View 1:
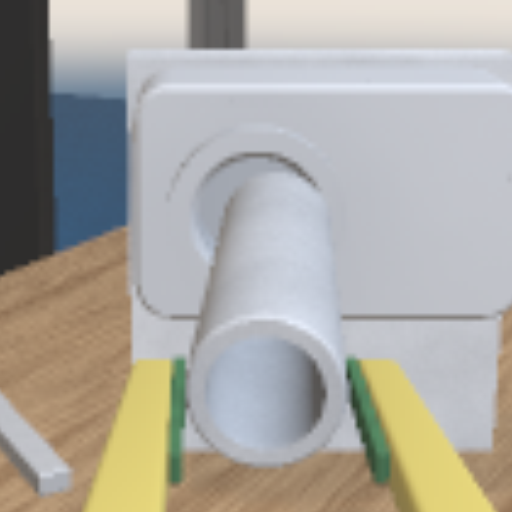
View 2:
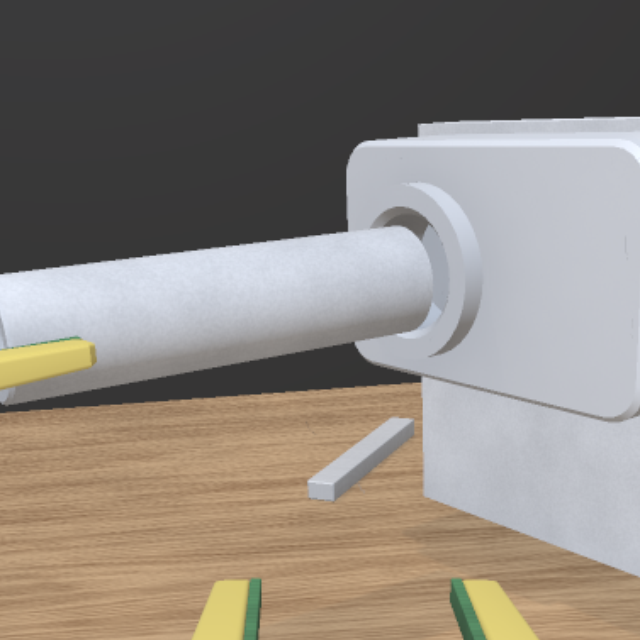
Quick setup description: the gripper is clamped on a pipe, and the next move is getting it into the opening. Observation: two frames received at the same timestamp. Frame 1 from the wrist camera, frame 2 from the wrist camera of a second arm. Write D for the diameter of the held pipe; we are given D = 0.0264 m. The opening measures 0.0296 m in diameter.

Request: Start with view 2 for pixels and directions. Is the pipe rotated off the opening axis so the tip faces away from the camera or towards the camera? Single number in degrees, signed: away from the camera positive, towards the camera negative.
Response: -5

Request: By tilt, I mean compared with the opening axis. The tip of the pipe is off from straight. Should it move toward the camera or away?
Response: away

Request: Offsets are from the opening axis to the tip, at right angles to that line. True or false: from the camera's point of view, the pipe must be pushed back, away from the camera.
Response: True

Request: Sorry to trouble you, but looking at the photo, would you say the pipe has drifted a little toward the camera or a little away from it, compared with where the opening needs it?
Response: toward

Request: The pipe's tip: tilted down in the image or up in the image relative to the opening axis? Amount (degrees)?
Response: Down, 1 degree

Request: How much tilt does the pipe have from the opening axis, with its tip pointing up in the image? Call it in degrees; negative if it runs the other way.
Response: -1
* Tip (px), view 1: (276, 225)
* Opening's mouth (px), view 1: (256, 218)
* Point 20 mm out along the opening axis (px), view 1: (261, 240)
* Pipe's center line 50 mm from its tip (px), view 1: (272, 290)
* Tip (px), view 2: (400, 279)
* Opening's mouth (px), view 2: (403, 273)
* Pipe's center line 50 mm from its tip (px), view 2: (222, 306)
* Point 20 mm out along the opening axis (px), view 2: (341, 284)
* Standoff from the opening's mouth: 5.1 mm
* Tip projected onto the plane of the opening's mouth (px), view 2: (415, 276)
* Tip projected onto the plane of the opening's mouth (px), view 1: (275, 220)

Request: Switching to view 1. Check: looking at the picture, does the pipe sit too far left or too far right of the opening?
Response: Too far right

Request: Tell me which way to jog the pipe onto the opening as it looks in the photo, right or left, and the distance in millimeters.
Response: Left, 4.3 millimeters
